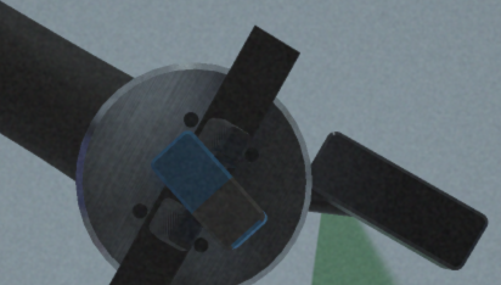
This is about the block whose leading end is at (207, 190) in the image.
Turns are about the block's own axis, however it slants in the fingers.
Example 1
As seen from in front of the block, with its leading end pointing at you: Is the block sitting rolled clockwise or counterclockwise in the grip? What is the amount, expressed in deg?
clockwise, 19°
